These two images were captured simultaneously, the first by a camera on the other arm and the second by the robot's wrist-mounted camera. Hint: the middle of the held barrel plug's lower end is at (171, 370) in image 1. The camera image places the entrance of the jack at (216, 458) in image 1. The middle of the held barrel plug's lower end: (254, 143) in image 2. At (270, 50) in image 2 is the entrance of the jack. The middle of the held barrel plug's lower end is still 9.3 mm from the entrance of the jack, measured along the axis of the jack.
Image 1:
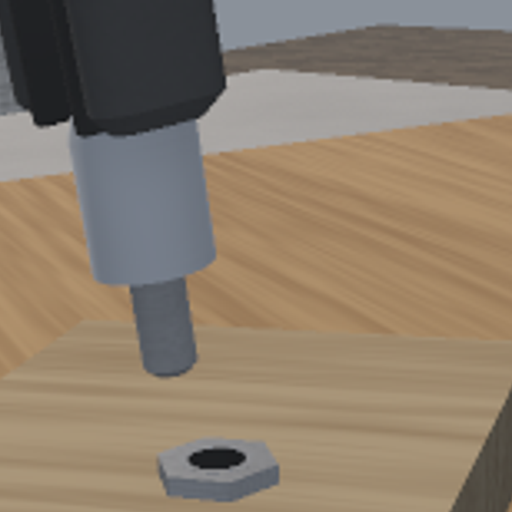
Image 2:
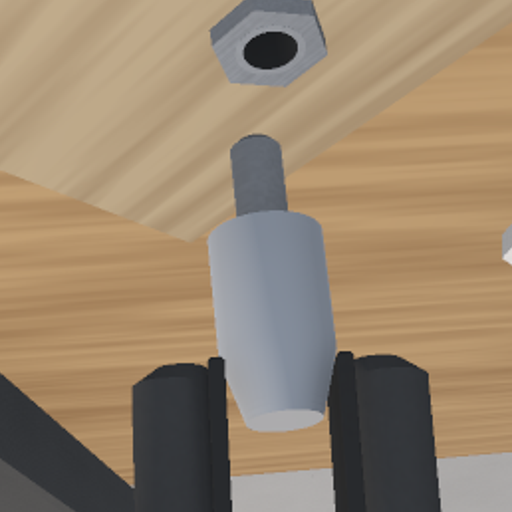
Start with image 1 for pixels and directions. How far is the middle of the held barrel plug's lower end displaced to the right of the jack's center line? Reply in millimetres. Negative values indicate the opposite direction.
-4
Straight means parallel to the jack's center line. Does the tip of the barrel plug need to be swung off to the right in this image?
No.
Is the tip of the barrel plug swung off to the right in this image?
Yes.
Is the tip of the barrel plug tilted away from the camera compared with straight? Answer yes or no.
yes
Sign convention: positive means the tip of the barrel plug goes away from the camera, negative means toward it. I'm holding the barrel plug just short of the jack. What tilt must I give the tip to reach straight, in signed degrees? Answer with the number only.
-2
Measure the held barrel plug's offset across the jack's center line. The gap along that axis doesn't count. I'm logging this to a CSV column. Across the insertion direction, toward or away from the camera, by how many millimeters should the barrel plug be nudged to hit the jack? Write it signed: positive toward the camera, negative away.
1
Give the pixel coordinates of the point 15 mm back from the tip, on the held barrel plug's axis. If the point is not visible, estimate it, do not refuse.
(147, 225)
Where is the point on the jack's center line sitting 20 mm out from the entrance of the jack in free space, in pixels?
(208, 266)
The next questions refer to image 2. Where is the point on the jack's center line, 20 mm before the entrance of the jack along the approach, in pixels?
(293, 209)
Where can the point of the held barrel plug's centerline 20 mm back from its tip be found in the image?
(273, 317)
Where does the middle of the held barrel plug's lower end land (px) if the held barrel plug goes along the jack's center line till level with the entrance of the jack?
(245, 73)
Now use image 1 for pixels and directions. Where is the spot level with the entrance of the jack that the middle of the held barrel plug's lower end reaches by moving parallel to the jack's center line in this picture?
(176, 456)
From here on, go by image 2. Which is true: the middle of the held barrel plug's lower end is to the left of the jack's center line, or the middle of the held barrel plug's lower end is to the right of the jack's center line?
Left
